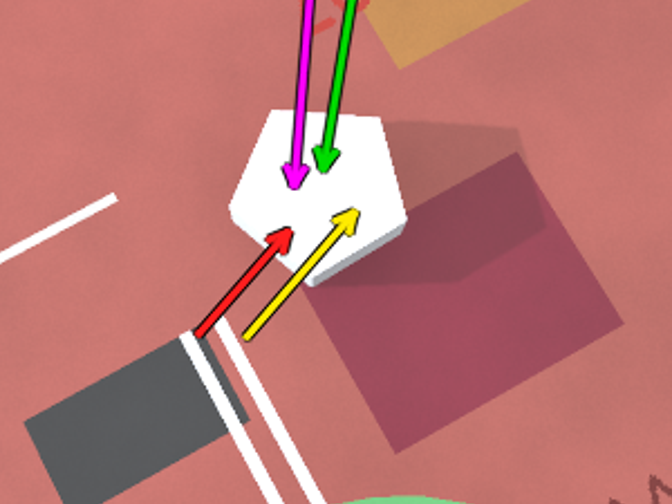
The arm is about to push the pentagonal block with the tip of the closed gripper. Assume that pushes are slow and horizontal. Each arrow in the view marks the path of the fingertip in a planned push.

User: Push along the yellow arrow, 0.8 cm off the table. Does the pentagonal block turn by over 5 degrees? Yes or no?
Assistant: Yes
